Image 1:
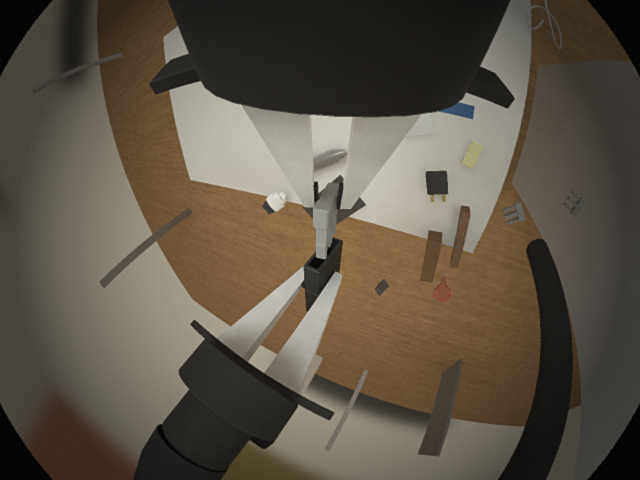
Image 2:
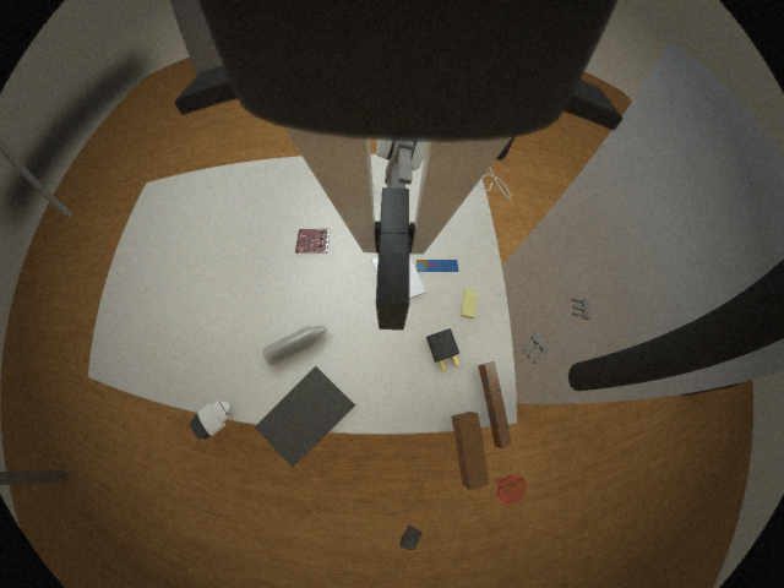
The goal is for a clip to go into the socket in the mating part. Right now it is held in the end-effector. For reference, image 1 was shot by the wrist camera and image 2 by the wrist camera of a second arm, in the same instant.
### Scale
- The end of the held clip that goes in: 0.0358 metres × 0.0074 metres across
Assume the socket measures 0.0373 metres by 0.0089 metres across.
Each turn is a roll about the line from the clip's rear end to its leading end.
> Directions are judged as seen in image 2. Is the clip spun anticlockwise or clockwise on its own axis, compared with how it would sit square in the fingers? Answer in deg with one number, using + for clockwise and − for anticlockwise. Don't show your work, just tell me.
-13

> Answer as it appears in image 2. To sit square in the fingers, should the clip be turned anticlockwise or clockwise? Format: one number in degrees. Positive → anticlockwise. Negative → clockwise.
-13

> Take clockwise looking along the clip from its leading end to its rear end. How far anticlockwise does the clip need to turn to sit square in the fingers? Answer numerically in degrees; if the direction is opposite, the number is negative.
-13

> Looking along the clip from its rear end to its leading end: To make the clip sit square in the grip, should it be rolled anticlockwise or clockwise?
Anticlockwise
